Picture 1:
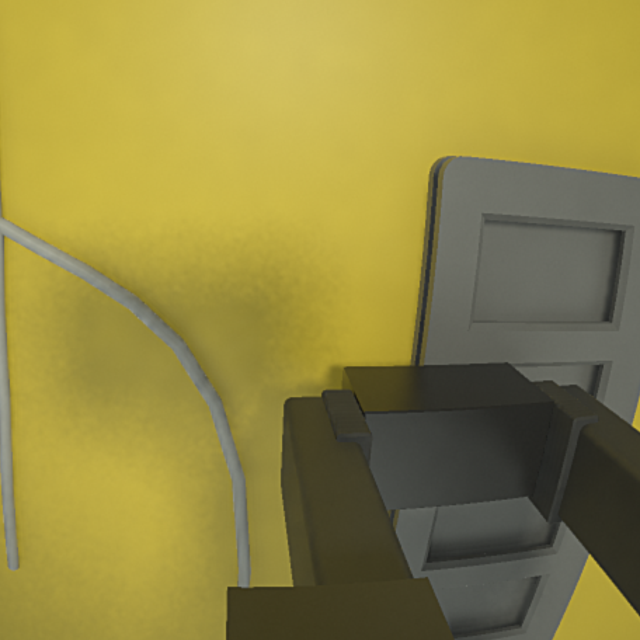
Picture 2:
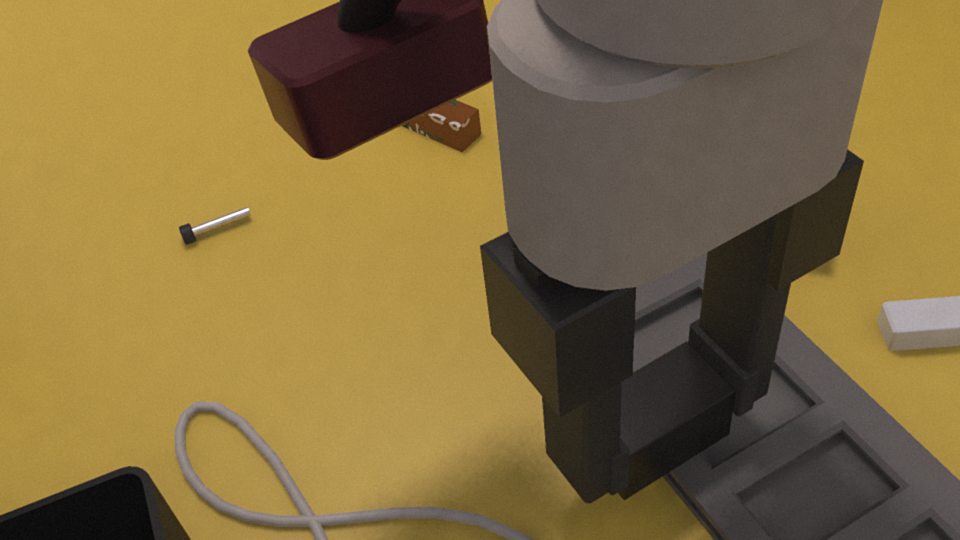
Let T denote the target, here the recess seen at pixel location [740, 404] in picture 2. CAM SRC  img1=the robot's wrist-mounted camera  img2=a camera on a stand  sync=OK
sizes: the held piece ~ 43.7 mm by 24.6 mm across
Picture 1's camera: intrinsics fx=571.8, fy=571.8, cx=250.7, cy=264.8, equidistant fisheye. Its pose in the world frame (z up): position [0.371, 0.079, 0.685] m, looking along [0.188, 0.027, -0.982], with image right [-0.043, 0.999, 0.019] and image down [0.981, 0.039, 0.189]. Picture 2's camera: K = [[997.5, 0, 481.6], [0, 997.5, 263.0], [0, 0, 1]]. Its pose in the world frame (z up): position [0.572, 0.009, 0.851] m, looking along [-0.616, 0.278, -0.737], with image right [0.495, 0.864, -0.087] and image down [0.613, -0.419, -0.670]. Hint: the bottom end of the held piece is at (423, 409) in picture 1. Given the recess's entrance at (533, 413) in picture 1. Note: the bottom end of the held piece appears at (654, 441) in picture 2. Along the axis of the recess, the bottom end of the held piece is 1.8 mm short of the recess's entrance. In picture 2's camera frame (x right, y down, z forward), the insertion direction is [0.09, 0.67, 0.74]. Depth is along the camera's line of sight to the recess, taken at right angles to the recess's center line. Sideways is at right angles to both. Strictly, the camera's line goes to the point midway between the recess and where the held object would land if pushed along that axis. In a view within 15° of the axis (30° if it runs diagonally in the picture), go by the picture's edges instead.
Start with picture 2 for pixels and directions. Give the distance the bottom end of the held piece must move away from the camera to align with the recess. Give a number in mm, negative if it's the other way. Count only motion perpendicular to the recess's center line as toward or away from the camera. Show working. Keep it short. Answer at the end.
Picture 2: leading end at (654, 441), recess at (740, 404)
Picture 1: leading end at (423, 409), recess at (533, 413)
Let g be the gap along the axis, d the offset away from picture 2's camera, and s the offset to the right in picture 2
s ≈ -26.8 mm
In picture 2 it looks -18.0 mm out along the axis: 0.57 g + 0.82 d + 0.05 s = -18.0
In picture 1 it looks 18.1 mm across the axis (down is positive): -0.99 d + 0.12 s = 18.1
Solving: g = 1.7 mm, d = -21.5 mm
=> 21.5
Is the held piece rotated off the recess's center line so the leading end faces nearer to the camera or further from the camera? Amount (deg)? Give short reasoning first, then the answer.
If it were straight, the held piece would be seen about 32° from end-on
It's seen about 32° from end-on
Its tail end leans 32 - 32 = 0°
=> 0 degrees
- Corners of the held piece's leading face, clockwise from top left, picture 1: (344, 367), (505, 363), (491, 444), (337, 453)
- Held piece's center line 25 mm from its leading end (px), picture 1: (455, 457)
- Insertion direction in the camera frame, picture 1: [-0.02, -0.19, 0.98]
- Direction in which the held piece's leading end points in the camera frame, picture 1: [-0.01, -0.19, 0.98]
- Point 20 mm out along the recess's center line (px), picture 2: (746, 370)
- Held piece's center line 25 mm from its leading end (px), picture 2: (656, 399)
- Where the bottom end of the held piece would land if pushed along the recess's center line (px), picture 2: (654, 444)
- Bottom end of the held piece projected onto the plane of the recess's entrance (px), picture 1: (421, 406)
